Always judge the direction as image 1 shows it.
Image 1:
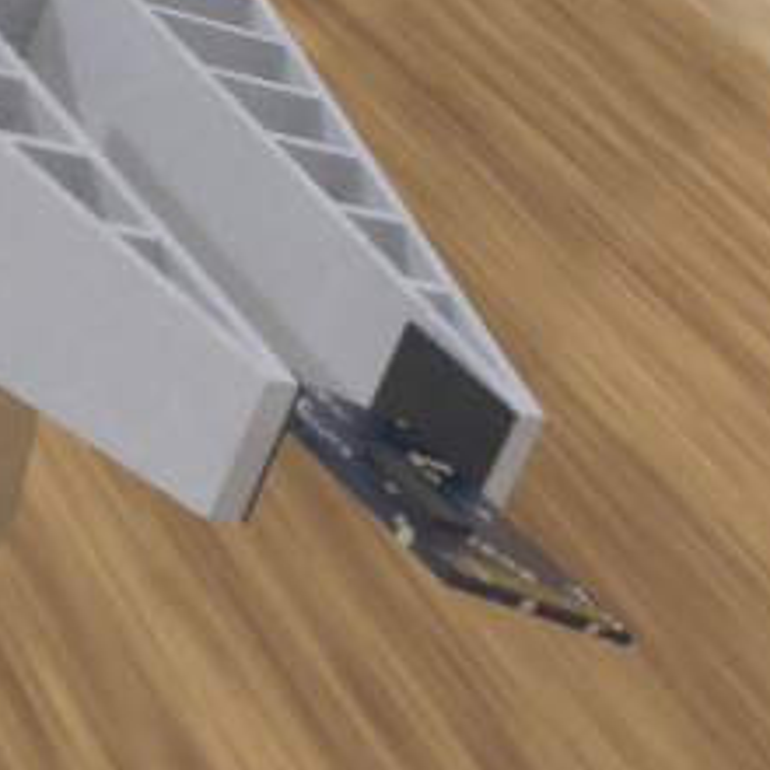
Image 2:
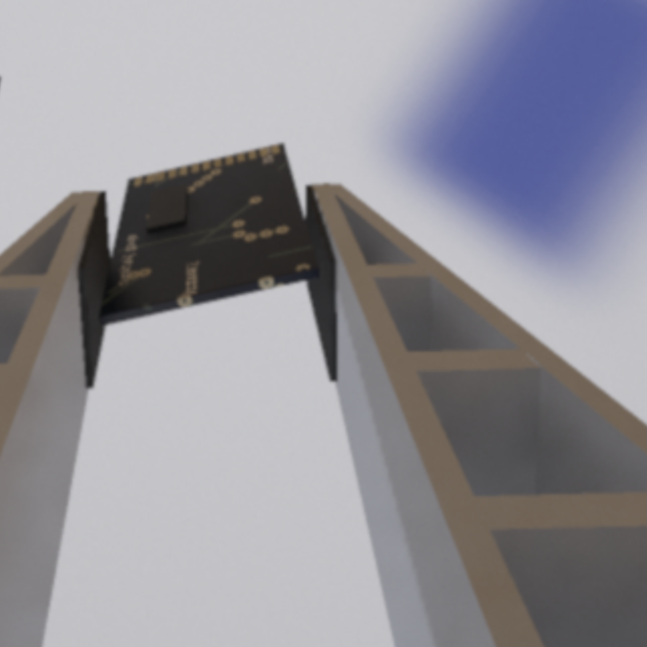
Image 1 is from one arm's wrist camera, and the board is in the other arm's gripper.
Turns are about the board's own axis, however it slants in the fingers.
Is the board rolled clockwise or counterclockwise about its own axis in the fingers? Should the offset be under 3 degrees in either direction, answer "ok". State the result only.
clockwise

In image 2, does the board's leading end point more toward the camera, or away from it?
away

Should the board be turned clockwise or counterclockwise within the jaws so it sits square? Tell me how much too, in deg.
12 degrees counterclockwise
